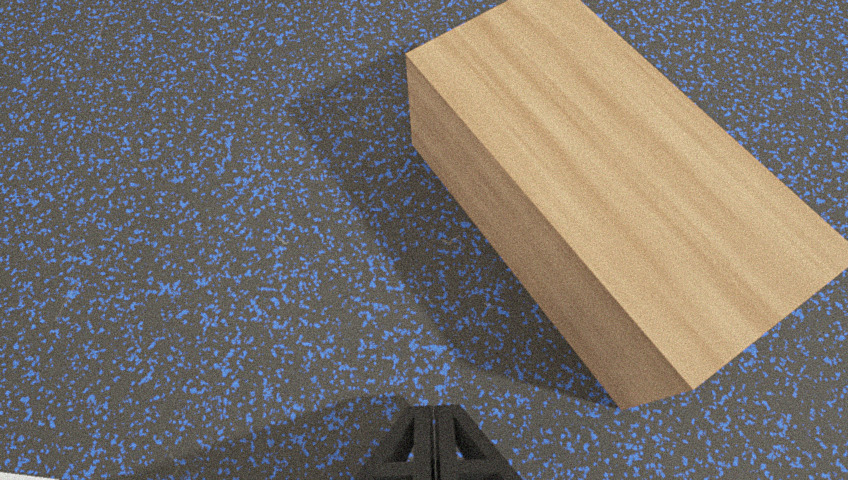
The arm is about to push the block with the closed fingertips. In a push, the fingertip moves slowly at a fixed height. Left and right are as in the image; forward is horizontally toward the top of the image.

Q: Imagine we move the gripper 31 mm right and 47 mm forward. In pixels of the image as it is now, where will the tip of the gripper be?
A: (560, 213)

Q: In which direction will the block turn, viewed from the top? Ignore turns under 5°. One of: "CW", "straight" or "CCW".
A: straight

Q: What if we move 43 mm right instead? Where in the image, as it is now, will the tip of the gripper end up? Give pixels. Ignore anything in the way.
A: (640, 415)

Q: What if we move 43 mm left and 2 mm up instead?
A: (223, 415)

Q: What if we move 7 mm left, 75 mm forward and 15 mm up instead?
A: (404, 81)
